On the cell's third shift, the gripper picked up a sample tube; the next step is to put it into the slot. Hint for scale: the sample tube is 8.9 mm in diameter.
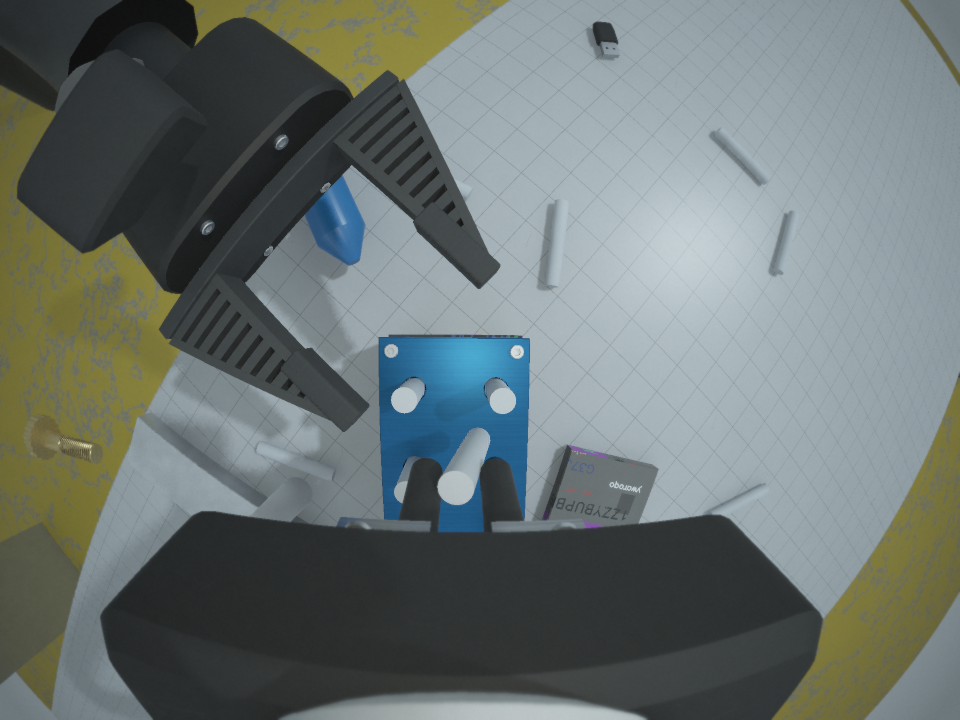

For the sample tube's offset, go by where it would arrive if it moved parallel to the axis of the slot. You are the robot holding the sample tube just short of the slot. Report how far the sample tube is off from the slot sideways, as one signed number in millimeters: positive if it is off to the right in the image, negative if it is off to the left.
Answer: -4.0 mm
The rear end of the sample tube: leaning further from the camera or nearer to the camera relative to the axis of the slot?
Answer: Nearer
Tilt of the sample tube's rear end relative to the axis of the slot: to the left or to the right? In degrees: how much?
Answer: Left, 8°
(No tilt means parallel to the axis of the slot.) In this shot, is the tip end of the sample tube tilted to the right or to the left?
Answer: It's tilted to the right.
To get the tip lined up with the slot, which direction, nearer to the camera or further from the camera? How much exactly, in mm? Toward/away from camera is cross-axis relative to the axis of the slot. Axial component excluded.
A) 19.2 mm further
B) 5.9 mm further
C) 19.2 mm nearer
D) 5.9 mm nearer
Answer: A
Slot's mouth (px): [494, 468]
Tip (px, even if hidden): [478, 439]
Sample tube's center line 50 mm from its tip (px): [457, 484]
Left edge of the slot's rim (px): [482, 470]
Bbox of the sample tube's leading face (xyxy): [467, 428, 489, 449]
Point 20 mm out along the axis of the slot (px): [498, 484]
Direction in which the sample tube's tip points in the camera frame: [0.10, -0.04, 0.99]
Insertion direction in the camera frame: [-0.04, -0.06, 1.00]
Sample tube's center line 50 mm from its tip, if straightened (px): [485, 488]
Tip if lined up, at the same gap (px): [498, 484]
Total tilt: 8°
